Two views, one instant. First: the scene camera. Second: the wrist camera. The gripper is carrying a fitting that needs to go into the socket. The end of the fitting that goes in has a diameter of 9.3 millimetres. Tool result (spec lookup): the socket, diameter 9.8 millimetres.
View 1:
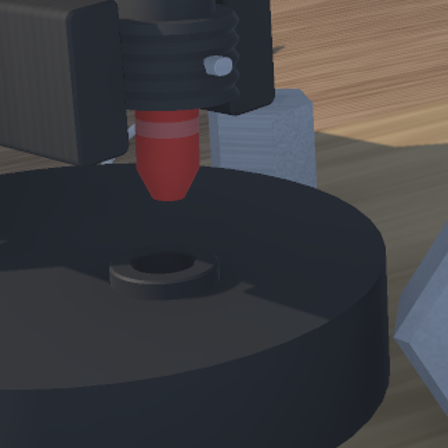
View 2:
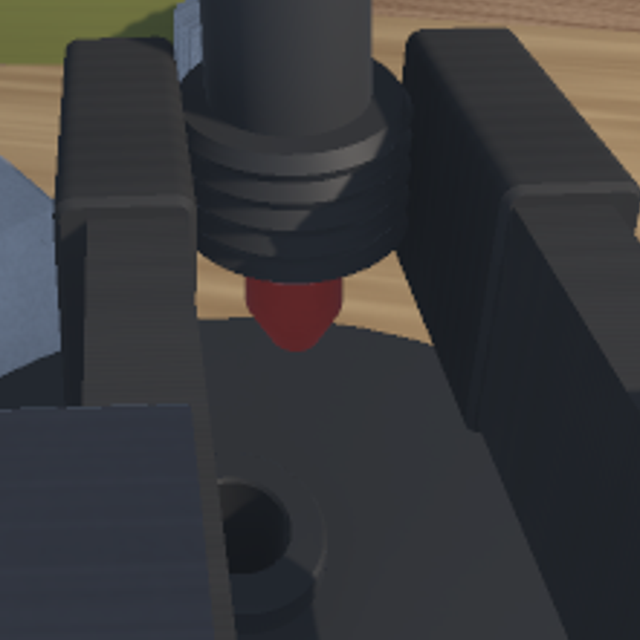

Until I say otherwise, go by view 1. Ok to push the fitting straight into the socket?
Not yet. Tilt the fitting's tail end 3.0° left and 2.7° toward the camera, pivoting on its tip. Shift the fitting 1.5 mm left and 11.4 mm away from the camera. Then push it straight in.
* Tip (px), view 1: [168, 196]
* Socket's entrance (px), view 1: [163, 261]
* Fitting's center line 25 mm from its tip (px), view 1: [165, 32]
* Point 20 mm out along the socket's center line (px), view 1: [154, 141]
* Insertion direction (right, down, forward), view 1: [0.13, 0.95, 0.29]
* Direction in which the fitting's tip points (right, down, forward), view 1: [0.07, 0.96, 0.26]
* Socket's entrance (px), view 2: [236, 523]
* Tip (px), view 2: [294, 333]
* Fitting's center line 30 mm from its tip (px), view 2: [286, 70]
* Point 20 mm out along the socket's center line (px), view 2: [241, 368]
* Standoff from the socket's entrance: 14.7 mm
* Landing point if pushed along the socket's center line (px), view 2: [287, 440]
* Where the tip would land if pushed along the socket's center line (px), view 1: [175, 287]

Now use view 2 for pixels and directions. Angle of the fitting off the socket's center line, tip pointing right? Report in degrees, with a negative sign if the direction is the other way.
4.0

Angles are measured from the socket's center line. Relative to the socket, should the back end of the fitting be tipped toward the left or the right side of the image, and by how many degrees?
Toward the right side, 4.0 degrees
